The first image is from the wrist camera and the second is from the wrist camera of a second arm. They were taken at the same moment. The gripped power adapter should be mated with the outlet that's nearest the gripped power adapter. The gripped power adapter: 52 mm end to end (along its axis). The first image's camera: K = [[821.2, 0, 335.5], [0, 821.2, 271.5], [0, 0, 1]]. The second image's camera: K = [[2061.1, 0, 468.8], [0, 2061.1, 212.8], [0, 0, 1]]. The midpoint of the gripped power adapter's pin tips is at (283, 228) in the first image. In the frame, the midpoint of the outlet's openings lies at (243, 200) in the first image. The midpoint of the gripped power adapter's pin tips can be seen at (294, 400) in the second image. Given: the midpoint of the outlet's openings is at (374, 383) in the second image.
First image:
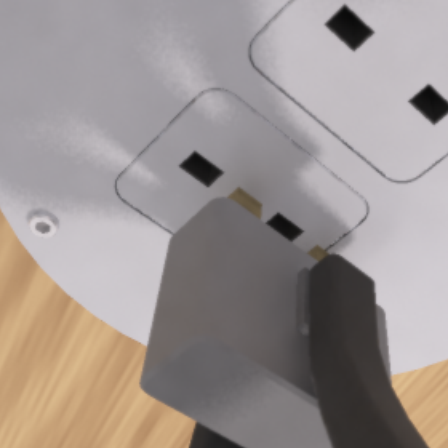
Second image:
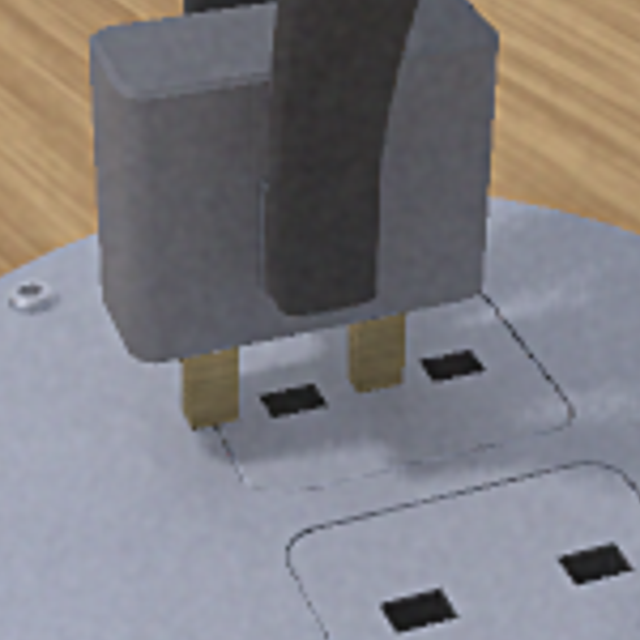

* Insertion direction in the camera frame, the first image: [-0.01, -0.67, 0.74]
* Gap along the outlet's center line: 0.0002 m
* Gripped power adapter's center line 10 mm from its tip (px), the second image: (294, 336)
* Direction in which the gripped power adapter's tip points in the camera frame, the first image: [-0.02, -0.66, 0.75]

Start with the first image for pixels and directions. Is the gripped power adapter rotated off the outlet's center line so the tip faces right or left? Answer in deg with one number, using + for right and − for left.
0

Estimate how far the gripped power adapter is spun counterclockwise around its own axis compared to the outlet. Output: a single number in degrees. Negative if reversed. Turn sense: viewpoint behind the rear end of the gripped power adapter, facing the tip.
0
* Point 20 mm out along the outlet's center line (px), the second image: (376, 252)
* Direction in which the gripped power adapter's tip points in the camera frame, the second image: [-0.05, 0.85, 0.53]

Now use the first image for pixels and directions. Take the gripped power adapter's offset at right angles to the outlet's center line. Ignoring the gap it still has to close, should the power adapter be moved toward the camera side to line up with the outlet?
Yes

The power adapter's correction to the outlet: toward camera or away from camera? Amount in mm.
Toward camera, 6.5 mm.
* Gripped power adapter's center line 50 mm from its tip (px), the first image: (275, 414)
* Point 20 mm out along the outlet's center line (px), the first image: (236, 264)

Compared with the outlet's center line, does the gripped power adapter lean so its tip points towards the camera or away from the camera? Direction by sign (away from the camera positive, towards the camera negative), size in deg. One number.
1
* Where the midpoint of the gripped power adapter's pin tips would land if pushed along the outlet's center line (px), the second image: (294, 401)
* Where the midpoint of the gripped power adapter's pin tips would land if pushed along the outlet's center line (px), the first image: (284, 228)

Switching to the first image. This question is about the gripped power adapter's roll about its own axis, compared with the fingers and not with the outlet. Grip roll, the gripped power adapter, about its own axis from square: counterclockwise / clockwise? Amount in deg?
0°

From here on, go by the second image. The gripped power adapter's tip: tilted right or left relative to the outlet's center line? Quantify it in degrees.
0°

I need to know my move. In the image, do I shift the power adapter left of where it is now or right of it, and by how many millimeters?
Right of it, 10.2 mm

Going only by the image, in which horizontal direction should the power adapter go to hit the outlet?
Rightward

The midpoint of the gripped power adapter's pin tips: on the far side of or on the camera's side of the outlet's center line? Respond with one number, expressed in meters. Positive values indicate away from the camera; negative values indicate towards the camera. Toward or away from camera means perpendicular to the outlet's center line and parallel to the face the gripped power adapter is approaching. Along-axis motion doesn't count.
-0.0042
